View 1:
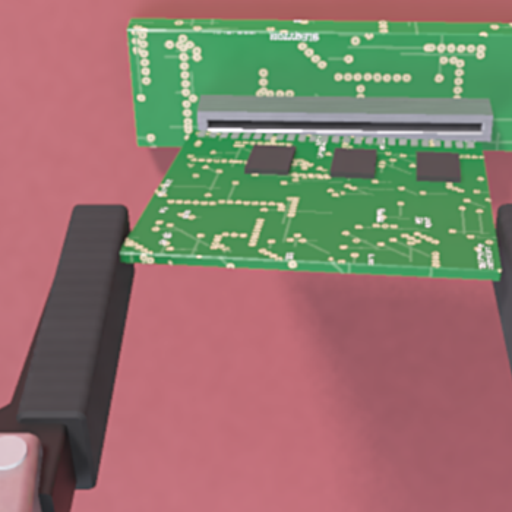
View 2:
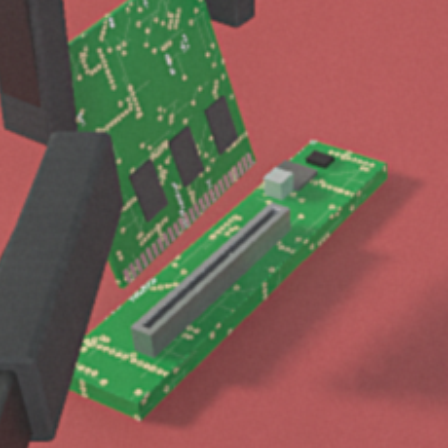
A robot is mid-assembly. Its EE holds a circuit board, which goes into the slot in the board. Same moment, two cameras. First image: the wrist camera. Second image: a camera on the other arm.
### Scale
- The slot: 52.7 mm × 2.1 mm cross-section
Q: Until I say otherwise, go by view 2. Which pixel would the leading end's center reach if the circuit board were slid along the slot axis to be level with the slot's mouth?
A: (197, 263)
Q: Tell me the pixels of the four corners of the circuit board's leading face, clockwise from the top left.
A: (121, 286), (250, 163), (255, 163), (126, 288)
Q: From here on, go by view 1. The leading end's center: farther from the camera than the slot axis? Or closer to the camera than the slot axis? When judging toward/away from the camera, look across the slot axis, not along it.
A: closer
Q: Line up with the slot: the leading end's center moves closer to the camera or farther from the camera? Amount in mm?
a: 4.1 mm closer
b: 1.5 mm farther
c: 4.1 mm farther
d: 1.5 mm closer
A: c
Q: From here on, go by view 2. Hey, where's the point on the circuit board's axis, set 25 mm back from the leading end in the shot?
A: (159, 133)
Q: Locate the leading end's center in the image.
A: (192, 221)
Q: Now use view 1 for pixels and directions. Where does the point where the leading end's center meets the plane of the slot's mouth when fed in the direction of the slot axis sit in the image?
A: (335, 107)
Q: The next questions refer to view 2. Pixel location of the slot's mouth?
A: (215, 264)
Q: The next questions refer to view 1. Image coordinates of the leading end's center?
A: (335, 139)
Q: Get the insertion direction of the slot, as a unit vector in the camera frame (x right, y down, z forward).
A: [0.00, -0.55, 0.83]
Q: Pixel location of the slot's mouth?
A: (345, 126)
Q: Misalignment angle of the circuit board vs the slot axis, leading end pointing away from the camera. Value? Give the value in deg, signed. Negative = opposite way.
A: 11
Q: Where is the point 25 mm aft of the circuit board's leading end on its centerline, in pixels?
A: (325, 187)
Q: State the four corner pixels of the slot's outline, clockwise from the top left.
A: (208, 120), (481, 123), (480, 133), (208, 129)
